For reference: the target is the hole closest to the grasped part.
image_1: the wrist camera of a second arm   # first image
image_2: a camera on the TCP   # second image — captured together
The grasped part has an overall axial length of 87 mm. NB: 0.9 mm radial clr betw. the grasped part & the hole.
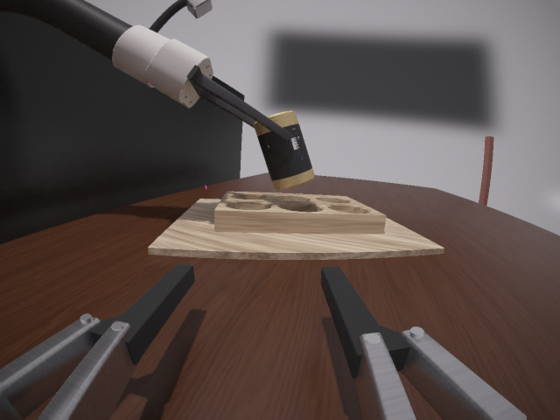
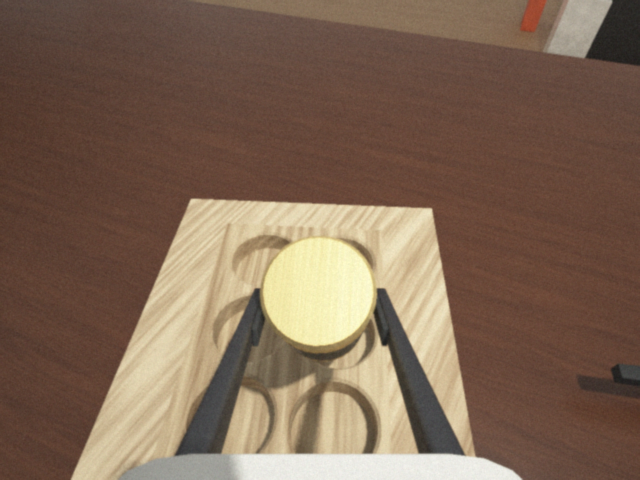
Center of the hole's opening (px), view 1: x=300, y=206
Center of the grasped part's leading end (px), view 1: x=294, y=183
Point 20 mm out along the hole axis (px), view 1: x=301, y=190
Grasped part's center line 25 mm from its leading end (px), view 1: x=289, y=164
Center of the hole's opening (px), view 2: x=337, y=330
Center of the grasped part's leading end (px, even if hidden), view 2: x=323, y=319
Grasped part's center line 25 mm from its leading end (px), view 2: x=322, y=313
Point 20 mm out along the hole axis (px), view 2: x=338, y=316
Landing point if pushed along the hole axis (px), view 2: x=323, y=339
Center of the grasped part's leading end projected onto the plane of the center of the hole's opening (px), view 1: x=293, y=204

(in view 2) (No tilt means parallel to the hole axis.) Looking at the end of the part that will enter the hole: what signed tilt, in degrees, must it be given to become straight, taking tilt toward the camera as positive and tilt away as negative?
21°

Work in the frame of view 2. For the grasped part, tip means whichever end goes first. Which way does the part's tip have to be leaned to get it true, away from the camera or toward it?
Toward

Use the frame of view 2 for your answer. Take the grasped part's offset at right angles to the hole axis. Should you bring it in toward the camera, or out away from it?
Out away from it

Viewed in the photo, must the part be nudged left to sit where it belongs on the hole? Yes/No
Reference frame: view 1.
No
